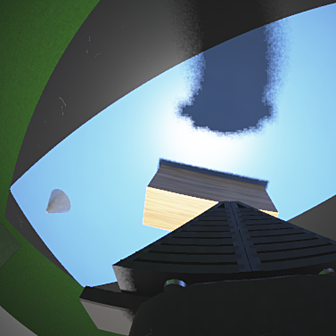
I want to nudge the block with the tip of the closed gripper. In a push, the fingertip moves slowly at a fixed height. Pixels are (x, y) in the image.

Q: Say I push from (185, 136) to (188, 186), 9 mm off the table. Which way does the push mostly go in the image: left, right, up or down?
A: down

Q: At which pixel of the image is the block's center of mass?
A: (209, 204)

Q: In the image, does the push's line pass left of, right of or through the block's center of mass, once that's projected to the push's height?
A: Left of it

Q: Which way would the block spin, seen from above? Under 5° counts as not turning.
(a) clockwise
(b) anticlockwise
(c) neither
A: b
